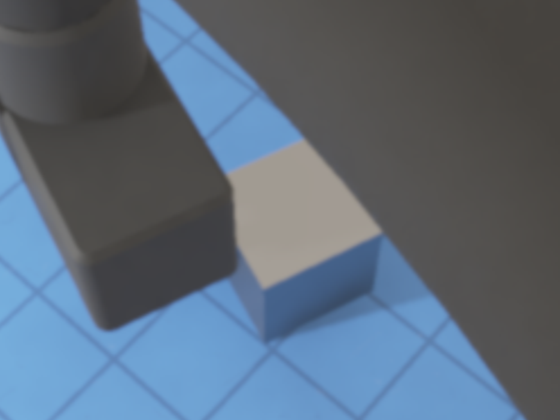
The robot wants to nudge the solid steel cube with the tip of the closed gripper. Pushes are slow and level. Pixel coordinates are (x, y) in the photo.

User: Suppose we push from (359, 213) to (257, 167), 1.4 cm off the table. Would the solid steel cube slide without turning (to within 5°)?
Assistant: No
